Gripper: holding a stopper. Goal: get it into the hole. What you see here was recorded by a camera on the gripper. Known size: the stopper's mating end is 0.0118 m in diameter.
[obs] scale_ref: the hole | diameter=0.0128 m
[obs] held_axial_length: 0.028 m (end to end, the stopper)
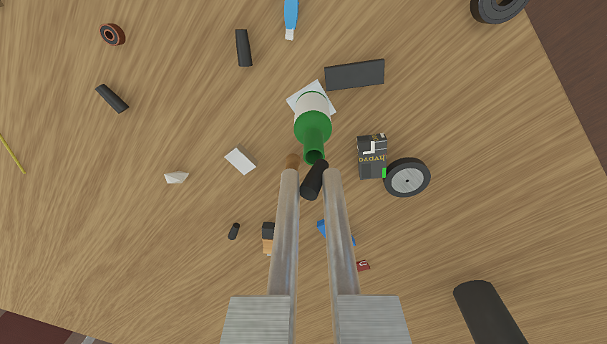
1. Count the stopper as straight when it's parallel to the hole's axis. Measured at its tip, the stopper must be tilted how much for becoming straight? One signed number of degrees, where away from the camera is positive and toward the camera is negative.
+4°
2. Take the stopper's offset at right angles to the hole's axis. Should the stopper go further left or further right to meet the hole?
left
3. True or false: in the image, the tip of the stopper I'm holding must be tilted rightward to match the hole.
False
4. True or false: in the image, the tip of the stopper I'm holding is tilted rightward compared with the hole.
True
